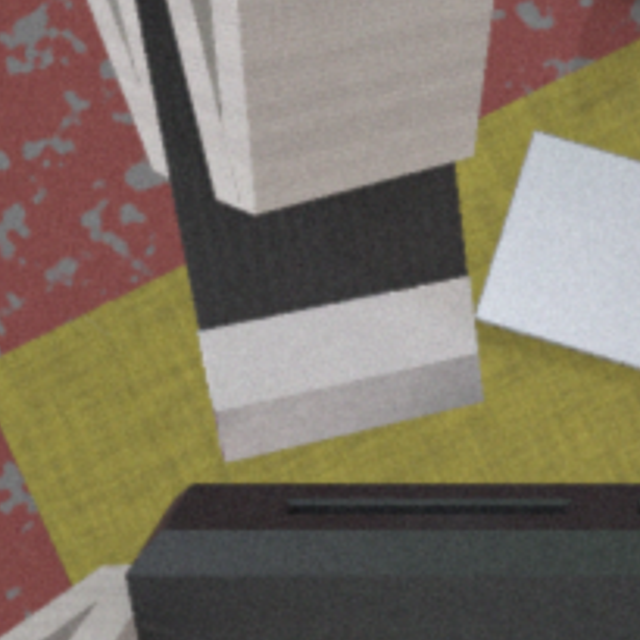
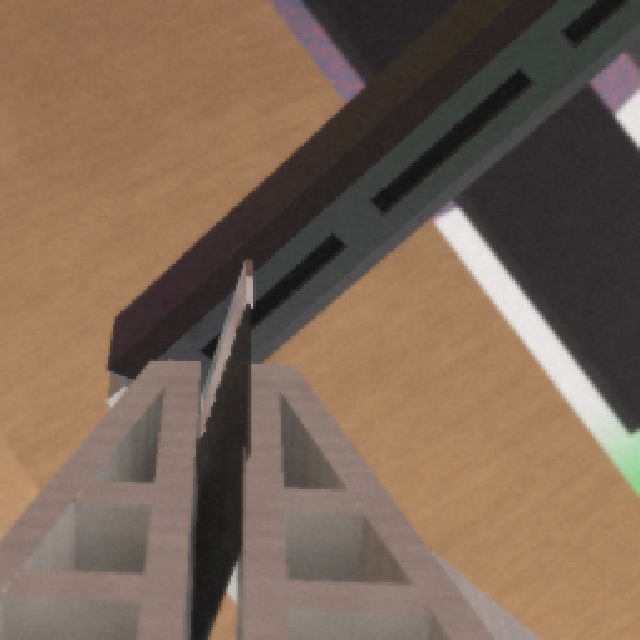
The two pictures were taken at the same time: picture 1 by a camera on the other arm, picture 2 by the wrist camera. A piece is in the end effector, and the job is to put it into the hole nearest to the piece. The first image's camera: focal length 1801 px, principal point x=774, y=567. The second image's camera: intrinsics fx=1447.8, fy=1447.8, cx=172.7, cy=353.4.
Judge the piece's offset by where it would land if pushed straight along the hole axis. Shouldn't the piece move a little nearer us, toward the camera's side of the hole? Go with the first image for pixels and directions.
Yes
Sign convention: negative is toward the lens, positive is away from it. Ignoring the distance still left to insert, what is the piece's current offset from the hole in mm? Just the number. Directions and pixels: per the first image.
3
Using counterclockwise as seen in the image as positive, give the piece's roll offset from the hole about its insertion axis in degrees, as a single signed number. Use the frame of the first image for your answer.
29.2
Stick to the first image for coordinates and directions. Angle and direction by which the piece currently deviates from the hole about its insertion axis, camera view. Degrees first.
29.2° counterclockwise
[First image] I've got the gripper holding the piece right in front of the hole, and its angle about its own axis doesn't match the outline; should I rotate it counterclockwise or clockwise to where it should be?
Rotate it 29.2° clockwise.
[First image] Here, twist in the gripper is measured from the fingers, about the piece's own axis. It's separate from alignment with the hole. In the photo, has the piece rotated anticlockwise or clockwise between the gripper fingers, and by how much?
It has rotated 14.2° clockwise between the fingers.
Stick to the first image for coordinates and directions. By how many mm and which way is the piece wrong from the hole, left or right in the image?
4 mm left
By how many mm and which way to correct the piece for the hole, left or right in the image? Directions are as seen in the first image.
4 mm right
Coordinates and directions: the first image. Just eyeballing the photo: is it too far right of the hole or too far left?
It's too far left.
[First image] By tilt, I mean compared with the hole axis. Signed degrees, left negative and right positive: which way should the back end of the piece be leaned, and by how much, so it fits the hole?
+1.6°
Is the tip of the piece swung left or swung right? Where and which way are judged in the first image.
It's swung right.
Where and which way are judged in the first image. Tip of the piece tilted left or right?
Right
